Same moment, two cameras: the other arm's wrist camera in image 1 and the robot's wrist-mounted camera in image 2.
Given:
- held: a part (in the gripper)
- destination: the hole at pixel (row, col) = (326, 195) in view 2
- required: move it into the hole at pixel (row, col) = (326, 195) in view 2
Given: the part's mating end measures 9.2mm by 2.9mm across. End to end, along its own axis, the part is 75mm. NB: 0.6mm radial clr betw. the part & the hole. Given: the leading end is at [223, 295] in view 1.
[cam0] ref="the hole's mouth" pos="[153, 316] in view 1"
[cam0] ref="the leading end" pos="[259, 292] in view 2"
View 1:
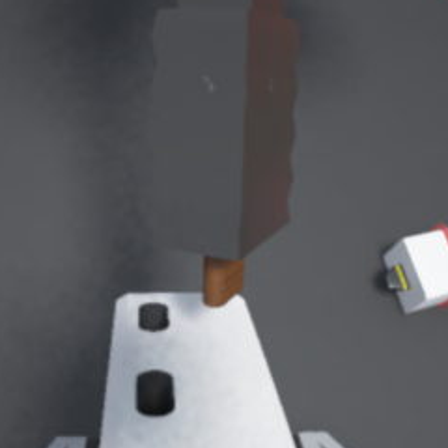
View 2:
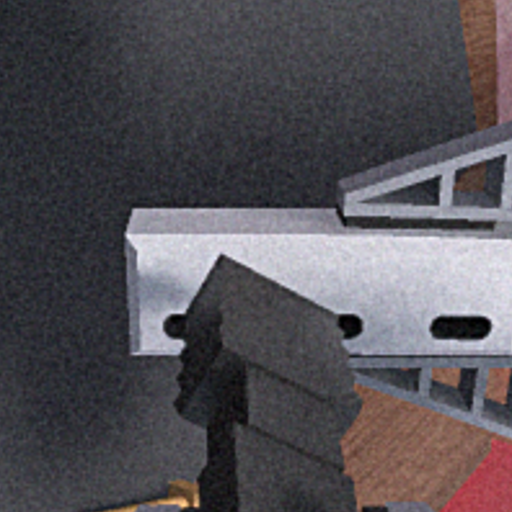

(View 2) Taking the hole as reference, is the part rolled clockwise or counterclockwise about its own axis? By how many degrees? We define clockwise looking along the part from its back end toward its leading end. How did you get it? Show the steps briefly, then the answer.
Across its leading end, its midline runs from [234, 279] to [283, 305]
Matched to the hole, that would run from [230, 292] to [287, 292]
So it's rolled about 29° clockwise
Final answer: 29° clockwise
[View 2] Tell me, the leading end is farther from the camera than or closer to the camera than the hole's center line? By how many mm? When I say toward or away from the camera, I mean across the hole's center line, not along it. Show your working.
View 2: leading end at [259, 292], hole at [195, 326]
View 1: leading end at [223, 295], hole at [153, 316]
Let g be the gap along the axis, d the offset away from view 2's camera, and s the offset to the right in view 2
s ≈ 9.9 mm
In view 2 it looks -5.9 mm out along the axis: 0.43 g + 0.9 d - 0.07 s = -5.9
In view 1 it looks 2.6 mm out along the axis: 0.91 g - 0.41 s = 2.6
Solving: g = 7.3 mm, d = -9.3 mm
Final answer: 9.3 mm closer
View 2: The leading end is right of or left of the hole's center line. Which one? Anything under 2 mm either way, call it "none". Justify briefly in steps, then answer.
Leading end at [259, 292], hole at [195, 326]
Gap along the axis ≈ 7.3 mm
Pushed straight in, it lands at [257, 274]
Its miss has a component of 61.7 px right
Scale that way ≈ 6.21 px/mm
Offset = 61.7 / 6.21 = 9.9 mm
Final answer: right
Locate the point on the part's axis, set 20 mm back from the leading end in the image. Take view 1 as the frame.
[229, 145]
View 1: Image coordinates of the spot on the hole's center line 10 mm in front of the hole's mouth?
[153, 253]
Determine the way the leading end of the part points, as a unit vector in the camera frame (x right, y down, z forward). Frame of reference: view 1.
[-0.01, 0.90, 0.44]
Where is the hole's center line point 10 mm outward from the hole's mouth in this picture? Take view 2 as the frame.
[193, 354]
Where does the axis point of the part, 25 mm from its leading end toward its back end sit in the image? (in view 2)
[265, 369]
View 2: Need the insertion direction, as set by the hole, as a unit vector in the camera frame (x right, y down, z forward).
[-0.06, -0.49, 0.87]
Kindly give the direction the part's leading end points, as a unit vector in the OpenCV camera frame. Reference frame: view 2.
[-0.06, -0.49, 0.87]
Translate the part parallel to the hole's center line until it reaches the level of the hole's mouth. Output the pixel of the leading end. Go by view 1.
[221, 345]
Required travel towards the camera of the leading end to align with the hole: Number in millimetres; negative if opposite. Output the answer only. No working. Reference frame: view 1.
-9.3
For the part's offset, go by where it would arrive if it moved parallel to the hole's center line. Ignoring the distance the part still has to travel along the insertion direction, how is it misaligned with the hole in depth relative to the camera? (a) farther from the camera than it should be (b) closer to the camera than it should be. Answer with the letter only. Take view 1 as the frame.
b
